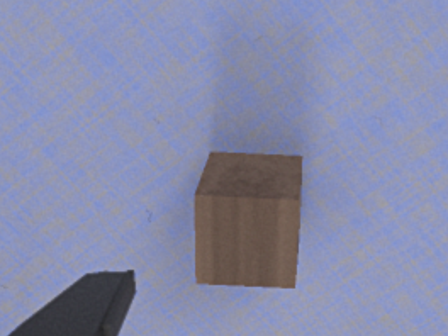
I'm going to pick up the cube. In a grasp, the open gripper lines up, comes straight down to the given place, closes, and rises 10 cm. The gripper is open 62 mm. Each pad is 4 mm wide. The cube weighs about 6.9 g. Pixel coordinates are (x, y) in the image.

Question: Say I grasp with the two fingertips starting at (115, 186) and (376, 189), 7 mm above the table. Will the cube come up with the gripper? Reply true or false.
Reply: true
